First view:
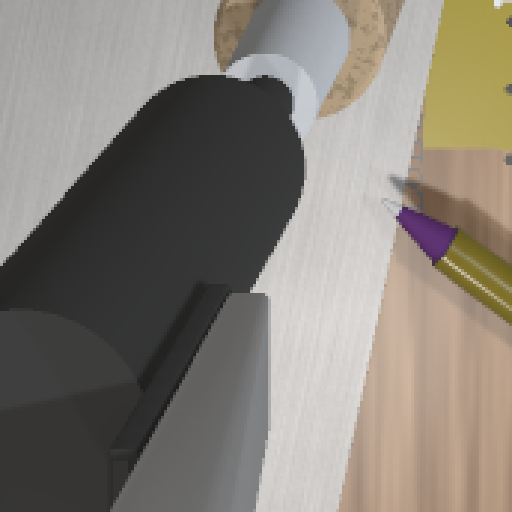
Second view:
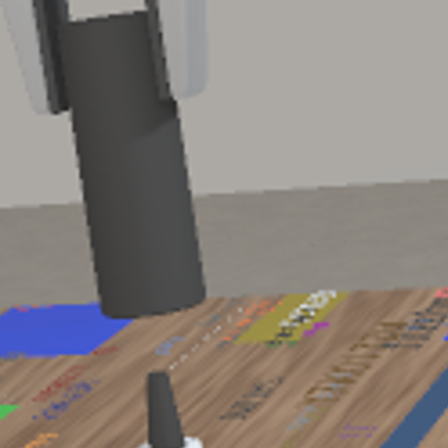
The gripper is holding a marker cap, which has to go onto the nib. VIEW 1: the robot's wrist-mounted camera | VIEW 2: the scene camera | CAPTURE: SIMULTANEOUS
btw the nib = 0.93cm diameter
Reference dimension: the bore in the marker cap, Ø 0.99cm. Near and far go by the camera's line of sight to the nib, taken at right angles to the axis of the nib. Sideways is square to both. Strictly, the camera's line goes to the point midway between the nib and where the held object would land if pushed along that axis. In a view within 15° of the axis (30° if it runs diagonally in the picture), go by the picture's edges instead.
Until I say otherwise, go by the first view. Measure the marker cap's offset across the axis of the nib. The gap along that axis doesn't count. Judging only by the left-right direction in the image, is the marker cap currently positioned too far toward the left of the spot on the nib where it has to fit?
Yes
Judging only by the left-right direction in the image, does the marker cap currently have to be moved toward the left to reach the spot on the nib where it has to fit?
No
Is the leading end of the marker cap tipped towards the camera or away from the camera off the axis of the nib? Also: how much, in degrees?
2 deg away
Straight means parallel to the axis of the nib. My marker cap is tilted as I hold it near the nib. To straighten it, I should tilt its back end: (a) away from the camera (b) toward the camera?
a
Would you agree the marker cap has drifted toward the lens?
Yes
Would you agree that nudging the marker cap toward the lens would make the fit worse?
Yes
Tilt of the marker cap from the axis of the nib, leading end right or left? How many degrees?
3 deg right
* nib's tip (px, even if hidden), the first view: [239, 154]
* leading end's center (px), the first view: [212, 166]
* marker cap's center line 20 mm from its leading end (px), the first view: [125, 291]
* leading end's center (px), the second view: [154, 307]
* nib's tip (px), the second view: [156, 374]
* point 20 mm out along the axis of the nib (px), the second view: [133, 219]
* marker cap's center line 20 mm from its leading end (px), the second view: [130, 151]
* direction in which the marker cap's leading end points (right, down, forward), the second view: [0.15, 0.99, 0.08]
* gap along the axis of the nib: 8.0 mm
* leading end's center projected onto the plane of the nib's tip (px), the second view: [163, 367]
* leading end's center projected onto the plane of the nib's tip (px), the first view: [237, 121]
